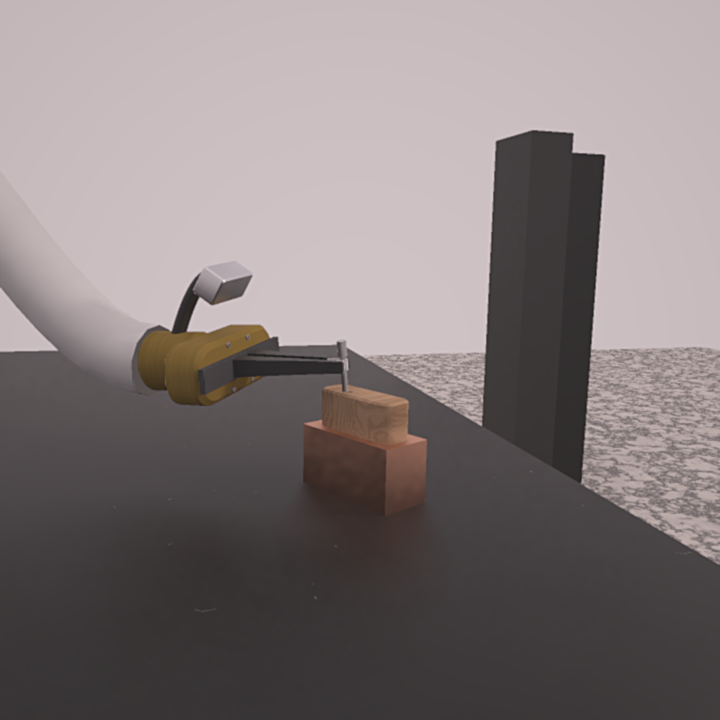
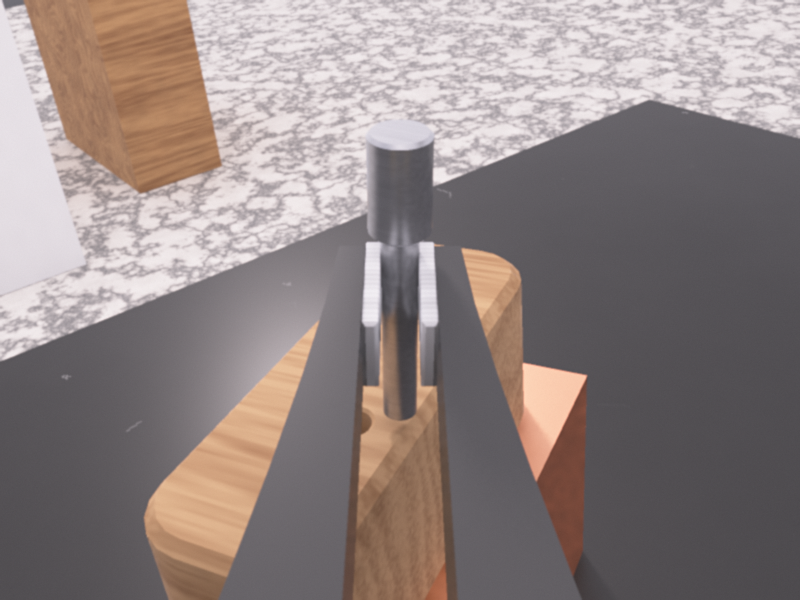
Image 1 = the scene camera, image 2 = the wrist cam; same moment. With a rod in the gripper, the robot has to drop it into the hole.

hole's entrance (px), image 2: [350, 421]
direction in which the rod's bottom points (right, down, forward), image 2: [0.00, 0.82, 0.57]
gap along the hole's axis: 2.0 mm
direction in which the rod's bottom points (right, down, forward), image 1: [0.07, 0.97, 0.22]
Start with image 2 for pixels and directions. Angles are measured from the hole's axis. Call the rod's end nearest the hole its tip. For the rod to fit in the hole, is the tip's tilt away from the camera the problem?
Yes
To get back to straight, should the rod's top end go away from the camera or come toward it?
Away
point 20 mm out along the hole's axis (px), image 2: [333, 312]
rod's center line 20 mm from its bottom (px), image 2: [399, 301]
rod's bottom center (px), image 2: [399, 409]
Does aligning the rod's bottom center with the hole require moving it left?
yes
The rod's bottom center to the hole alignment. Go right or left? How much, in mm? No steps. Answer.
left, 7.7 mm
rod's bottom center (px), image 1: [345, 391]
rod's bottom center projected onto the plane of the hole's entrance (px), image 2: [401, 419]
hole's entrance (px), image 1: [348, 391]
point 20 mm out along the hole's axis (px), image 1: [349, 369]
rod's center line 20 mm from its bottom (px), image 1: [343, 369]
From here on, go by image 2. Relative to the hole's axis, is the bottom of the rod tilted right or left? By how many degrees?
left, 5°
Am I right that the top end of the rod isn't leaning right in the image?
No
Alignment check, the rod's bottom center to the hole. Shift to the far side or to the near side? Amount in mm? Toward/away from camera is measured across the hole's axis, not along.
far side, 1.3 mm
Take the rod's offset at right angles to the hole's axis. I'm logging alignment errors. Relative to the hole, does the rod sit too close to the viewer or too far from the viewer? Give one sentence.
It sits too close to the viewer.
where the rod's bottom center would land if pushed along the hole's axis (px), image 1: [345, 393]
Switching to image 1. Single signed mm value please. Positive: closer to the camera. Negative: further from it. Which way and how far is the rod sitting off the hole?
7.1
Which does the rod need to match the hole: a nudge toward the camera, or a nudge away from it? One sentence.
It needs a nudge away from the camera.
